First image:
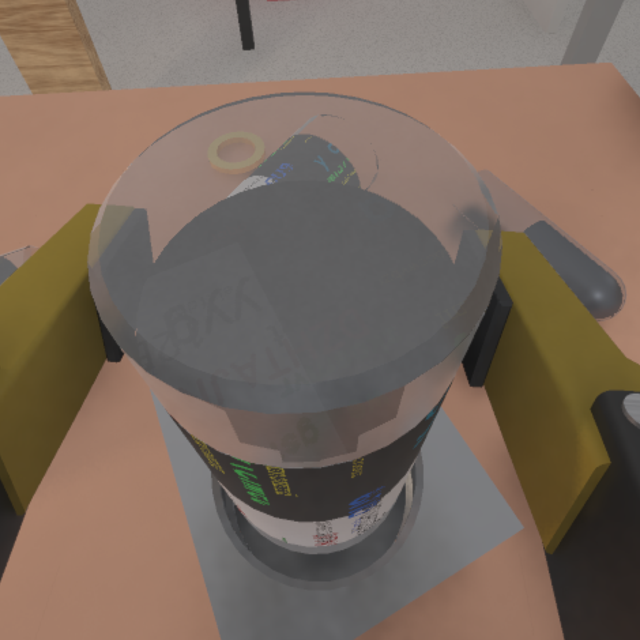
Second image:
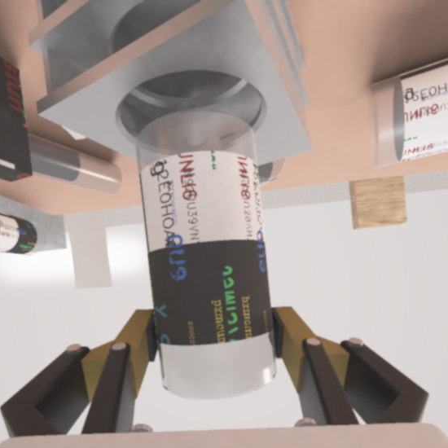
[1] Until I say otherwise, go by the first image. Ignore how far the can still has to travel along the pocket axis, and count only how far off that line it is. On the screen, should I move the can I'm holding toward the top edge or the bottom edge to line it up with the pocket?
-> bottom
